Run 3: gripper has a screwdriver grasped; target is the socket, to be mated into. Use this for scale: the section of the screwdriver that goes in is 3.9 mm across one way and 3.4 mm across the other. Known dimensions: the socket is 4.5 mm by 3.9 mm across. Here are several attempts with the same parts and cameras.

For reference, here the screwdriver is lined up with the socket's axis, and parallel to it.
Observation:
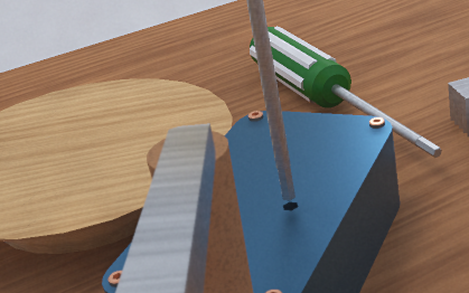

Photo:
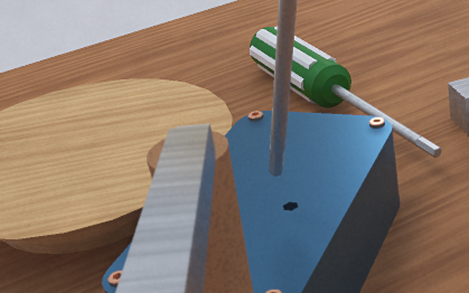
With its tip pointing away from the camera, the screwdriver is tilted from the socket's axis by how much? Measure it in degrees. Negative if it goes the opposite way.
+23.9
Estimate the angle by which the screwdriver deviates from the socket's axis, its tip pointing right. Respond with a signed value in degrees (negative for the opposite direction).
-8.5

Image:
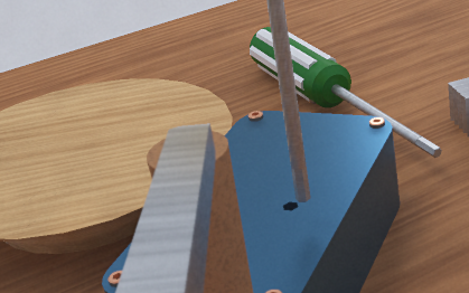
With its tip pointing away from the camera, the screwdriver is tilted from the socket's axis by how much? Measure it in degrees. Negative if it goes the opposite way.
-0.6
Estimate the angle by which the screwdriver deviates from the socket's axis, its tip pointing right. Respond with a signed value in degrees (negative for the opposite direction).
-1.1

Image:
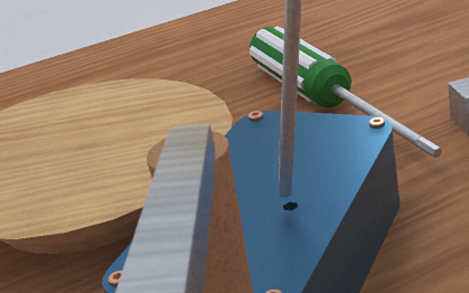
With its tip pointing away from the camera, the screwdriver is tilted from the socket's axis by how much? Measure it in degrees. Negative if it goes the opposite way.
+4.6
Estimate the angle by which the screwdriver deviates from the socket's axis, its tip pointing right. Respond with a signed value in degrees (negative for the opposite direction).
-10.2
